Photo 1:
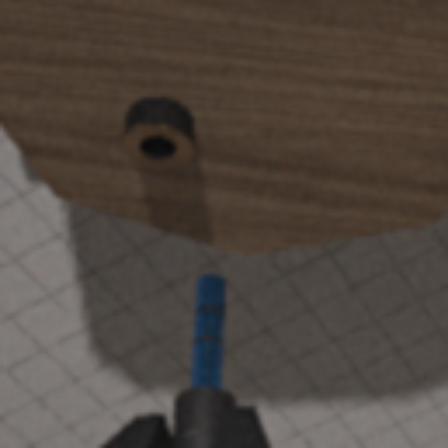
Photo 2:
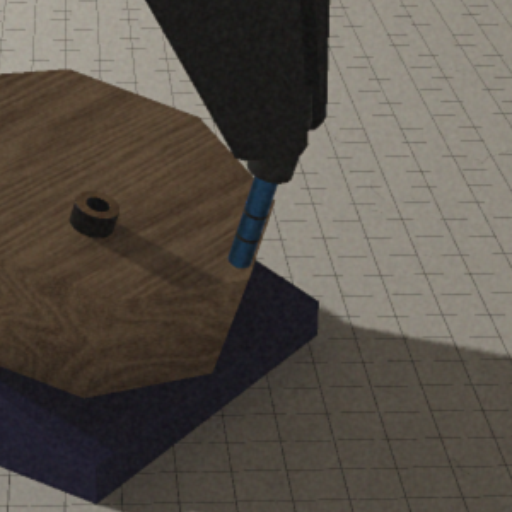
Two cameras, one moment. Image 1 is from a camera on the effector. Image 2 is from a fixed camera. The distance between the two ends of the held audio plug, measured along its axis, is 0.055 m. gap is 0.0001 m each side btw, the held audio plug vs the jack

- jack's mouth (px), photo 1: (158, 147)
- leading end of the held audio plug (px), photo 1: (211, 279)
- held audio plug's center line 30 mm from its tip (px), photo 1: (205, 401)
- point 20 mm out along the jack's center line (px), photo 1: (150, 237)
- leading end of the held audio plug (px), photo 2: (238, 263)
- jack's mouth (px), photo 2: (97, 204)
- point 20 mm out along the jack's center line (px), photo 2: (117, 143)
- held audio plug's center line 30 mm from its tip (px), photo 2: (269, 170)
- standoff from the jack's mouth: 1 mm
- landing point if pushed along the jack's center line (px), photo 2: (237, 267)
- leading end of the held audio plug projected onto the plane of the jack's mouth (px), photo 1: (211, 275)
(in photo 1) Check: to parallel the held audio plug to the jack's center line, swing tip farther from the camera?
no
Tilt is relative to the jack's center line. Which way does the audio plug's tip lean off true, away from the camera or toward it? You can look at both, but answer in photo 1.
Away
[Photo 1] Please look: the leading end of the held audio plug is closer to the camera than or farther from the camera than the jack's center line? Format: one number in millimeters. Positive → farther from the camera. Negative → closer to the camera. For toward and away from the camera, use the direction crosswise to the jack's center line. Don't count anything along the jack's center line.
39
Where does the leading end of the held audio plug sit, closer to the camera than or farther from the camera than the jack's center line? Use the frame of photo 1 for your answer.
farther
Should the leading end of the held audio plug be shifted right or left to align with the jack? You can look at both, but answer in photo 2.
left
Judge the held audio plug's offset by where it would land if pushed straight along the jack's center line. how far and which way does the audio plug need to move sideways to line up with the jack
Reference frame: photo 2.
40 mm left
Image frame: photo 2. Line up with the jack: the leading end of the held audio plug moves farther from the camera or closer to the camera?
farther
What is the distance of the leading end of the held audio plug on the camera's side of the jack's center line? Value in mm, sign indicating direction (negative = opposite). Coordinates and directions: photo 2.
6
